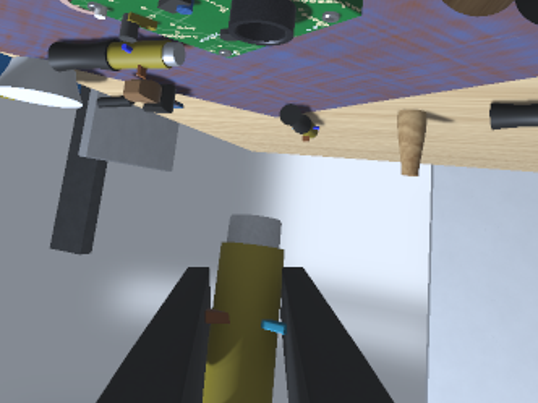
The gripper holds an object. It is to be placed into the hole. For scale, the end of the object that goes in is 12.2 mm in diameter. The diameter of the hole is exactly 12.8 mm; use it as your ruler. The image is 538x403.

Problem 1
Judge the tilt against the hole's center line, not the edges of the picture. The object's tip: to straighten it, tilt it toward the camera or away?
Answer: Toward, by 9°.

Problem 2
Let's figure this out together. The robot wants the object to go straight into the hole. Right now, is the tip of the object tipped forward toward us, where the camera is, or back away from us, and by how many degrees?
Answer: Back away from us, 9 degrees.

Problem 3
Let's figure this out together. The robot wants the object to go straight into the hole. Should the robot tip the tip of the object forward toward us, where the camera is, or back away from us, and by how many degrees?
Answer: Forward toward us, 9 degrees.

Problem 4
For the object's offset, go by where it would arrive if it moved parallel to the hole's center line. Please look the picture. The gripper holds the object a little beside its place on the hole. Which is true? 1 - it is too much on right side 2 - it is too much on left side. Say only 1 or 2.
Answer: 1

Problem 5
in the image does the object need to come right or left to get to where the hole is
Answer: left
